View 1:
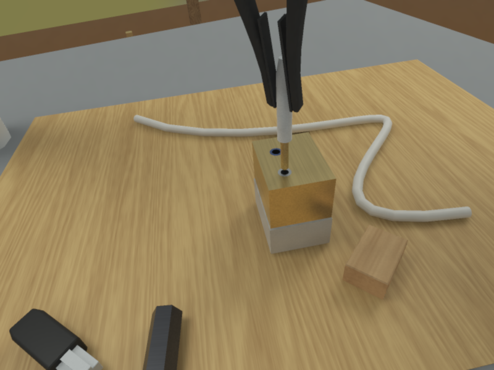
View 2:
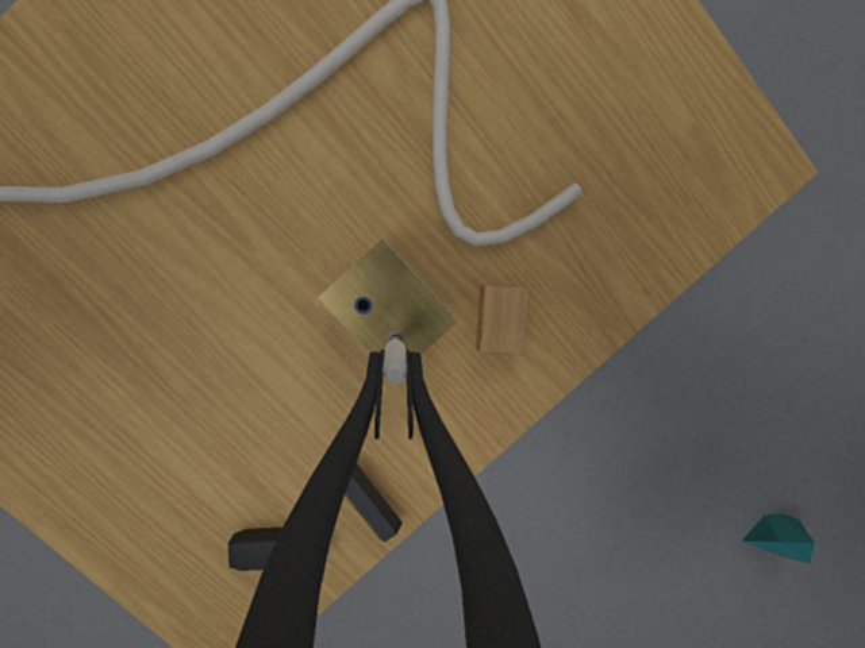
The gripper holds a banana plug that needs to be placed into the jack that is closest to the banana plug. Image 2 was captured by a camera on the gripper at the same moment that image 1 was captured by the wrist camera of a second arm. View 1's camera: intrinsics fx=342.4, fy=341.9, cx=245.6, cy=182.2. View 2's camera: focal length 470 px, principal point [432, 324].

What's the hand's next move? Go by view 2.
It's lined up and straight, so push it straight in.
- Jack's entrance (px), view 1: [284, 172]
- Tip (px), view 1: [284, 168]
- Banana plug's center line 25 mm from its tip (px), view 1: [284, 126]
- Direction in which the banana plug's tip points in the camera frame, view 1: [0.08, 0.76, 0.65]
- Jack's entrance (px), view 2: [395, 339]
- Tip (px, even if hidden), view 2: [395, 340]
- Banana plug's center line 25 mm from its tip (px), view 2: [395, 353]
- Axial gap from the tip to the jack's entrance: 3 mm
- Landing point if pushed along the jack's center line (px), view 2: [395, 339]
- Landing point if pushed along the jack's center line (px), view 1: [284, 172]
